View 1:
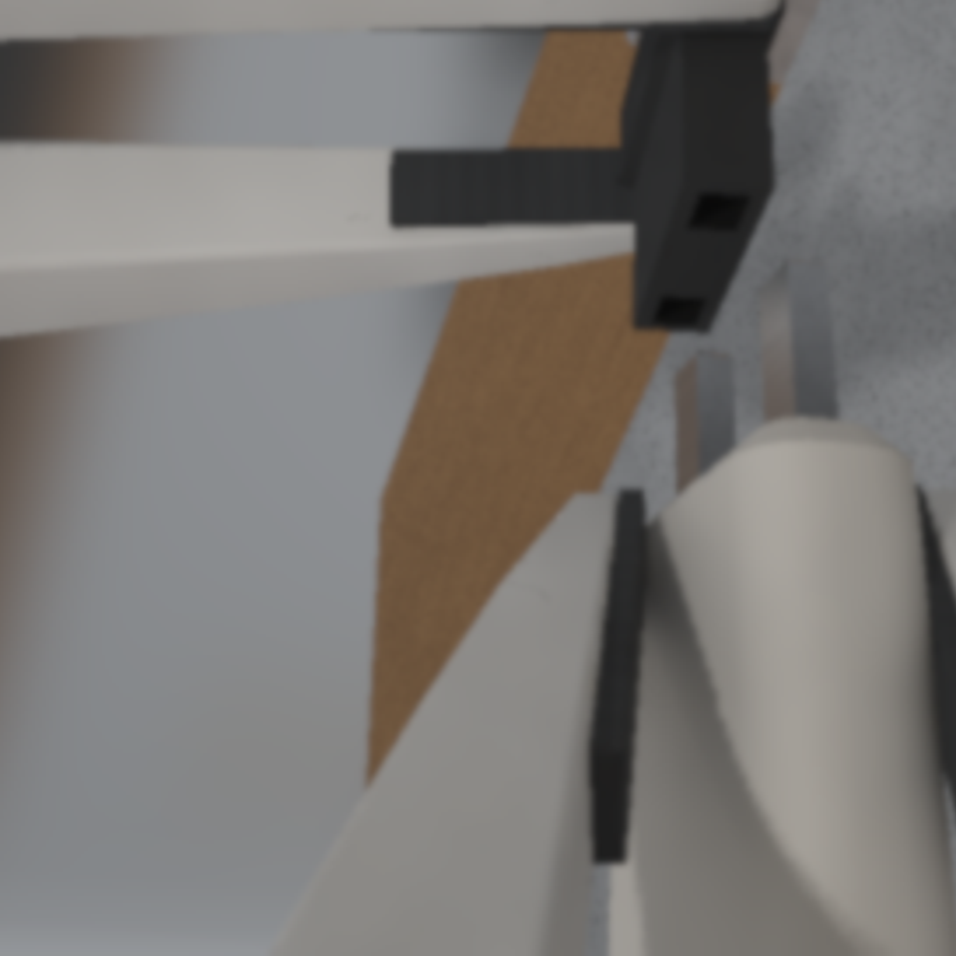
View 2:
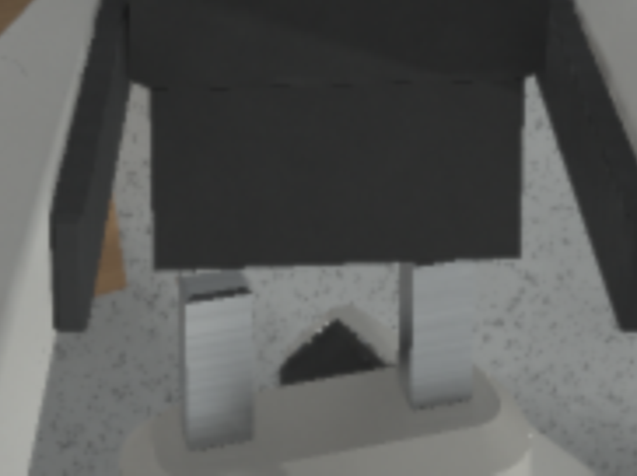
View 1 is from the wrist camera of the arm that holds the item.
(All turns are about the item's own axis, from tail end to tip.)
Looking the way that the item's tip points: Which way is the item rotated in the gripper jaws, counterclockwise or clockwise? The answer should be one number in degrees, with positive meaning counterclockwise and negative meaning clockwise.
-22

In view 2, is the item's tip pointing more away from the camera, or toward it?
toward

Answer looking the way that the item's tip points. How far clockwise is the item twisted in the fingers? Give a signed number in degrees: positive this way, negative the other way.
+22

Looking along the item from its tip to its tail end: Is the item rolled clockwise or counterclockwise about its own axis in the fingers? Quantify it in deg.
counterclockwise, 22°
